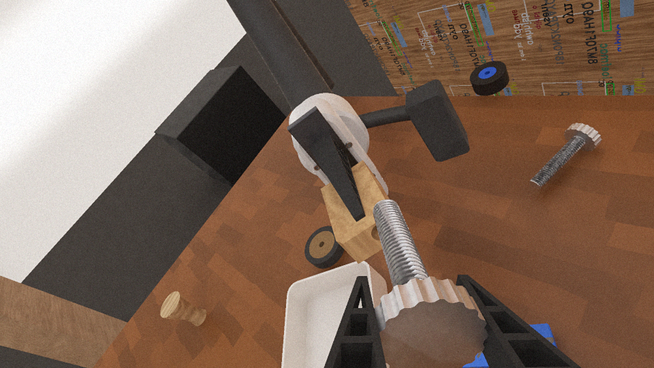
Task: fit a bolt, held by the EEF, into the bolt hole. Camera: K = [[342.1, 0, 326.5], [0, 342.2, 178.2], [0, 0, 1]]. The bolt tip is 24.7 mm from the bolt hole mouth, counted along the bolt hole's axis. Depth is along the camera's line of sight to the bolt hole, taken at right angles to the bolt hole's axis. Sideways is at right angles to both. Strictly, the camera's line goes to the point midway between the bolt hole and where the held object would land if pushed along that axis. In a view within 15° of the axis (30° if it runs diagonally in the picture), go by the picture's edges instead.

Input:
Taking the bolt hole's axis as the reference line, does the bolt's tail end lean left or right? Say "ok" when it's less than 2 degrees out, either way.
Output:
left

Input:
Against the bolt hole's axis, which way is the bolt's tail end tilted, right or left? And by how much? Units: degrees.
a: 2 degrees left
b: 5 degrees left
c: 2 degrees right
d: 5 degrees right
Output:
b

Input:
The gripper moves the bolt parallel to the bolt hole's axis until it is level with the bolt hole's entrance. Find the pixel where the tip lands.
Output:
[370, 181]

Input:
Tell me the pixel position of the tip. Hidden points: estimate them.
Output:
[385, 210]

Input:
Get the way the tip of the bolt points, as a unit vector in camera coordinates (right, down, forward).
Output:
[-0.02, -0.42, 0.91]

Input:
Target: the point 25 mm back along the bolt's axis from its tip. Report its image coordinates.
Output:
[397, 244]

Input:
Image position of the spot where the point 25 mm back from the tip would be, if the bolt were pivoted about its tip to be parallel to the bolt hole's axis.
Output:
[407, 249]

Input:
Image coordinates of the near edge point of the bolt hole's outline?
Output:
[378, 223]

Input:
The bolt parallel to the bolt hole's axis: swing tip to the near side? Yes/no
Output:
yes

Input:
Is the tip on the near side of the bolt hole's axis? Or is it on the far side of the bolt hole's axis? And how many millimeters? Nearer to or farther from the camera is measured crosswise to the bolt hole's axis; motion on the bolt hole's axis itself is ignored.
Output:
near side, 34 mm

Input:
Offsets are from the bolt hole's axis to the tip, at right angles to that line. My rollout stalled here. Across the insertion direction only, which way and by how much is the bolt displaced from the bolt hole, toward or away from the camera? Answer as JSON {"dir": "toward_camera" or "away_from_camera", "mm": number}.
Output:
{"dir": "toward_camera", "mm": 34}

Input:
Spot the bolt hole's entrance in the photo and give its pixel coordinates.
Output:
[382, 231]

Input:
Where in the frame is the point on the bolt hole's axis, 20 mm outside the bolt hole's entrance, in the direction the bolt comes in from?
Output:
[395, 256]

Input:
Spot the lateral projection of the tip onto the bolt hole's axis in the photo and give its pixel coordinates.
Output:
[398, 263]

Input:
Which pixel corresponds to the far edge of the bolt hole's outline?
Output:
[386, 239]
